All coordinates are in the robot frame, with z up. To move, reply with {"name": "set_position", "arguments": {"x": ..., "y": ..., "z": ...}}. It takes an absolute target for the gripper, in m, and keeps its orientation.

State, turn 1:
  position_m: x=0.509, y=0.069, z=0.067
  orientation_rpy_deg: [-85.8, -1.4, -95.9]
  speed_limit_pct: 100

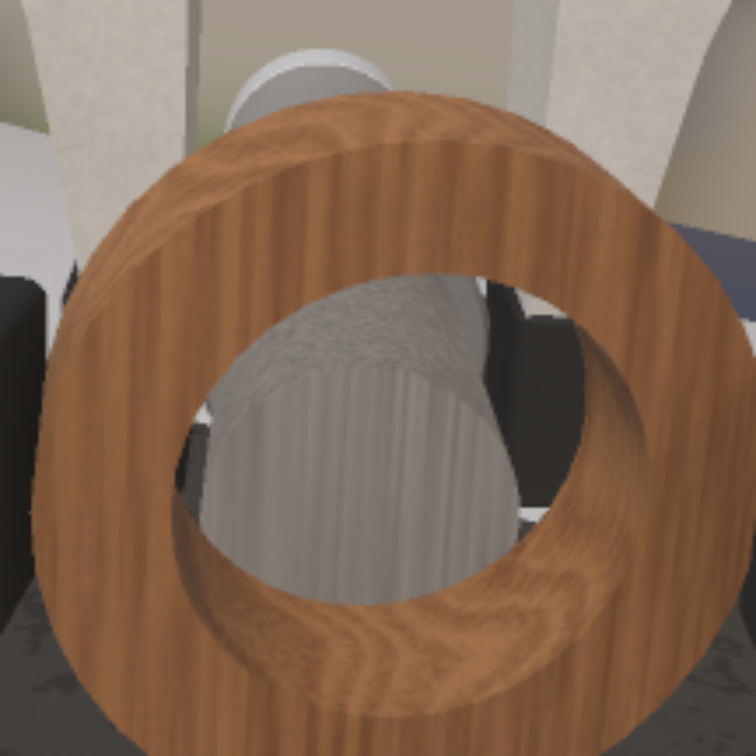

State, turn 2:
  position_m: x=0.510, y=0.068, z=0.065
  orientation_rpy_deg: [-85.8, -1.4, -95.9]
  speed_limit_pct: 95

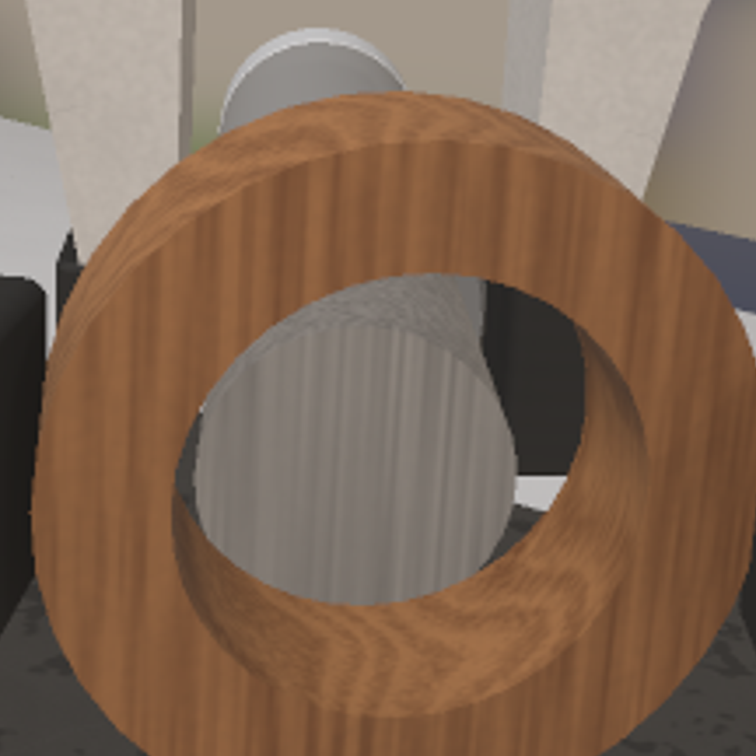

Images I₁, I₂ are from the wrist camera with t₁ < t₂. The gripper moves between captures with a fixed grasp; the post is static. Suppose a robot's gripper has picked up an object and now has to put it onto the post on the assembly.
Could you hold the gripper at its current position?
{"name": "set_position", "arguments": {"x": 0.510, "y": 0.068, "z": 0.065}}

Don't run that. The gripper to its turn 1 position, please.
{"name": "set_position", "arguments": {"x": 0.509, "y": 0.069, "z": 0.067}}
